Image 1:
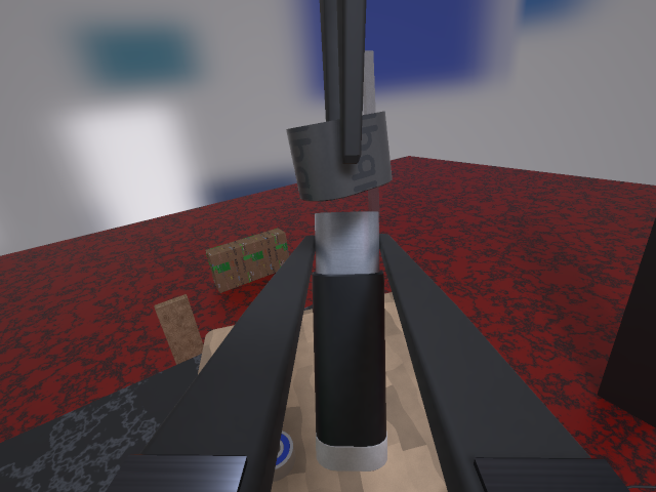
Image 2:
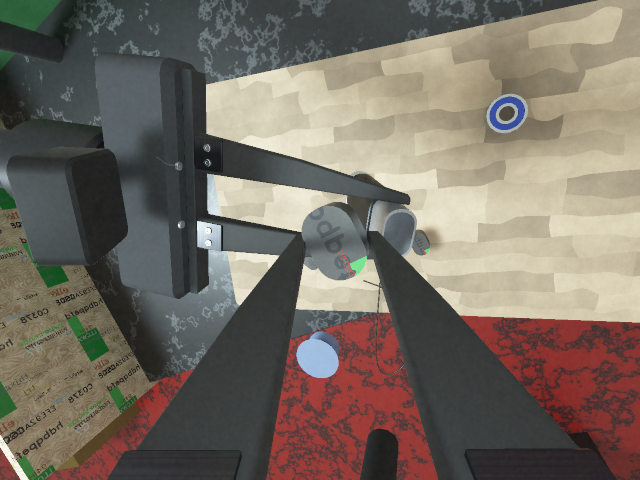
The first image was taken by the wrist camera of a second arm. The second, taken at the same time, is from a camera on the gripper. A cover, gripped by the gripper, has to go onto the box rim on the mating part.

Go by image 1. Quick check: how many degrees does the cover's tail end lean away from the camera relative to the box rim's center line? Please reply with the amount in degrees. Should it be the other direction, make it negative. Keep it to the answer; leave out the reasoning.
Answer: -18

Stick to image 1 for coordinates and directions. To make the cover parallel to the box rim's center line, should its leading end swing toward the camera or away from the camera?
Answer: toward

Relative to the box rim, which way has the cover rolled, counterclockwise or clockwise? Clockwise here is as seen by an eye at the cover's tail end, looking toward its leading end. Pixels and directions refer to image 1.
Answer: counterclockwise

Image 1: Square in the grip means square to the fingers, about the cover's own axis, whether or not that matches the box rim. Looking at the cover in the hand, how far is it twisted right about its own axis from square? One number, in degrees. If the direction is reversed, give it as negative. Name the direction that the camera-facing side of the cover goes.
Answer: 26

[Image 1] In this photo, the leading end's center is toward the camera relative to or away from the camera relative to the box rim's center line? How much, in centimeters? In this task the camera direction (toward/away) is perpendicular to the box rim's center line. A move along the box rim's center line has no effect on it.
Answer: 2.97 cm toward
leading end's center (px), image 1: (346, 188)
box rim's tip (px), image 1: (346, 213)
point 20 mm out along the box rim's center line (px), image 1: (345, 164)
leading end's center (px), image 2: (341, 234)
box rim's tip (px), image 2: (398, 234)
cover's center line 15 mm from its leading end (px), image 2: (336, 241)
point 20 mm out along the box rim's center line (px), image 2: (412, 250)
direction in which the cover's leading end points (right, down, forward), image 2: [0.22, -0.19, 0.96]
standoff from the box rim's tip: 0.64 cm
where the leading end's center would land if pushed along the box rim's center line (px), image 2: (339, 230)
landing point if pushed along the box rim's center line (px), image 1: (347, 208)

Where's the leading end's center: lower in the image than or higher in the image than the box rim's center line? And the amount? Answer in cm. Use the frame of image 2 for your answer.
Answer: 0.33 cm higher

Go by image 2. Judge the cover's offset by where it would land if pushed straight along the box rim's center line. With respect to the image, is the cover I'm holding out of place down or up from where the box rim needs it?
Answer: up
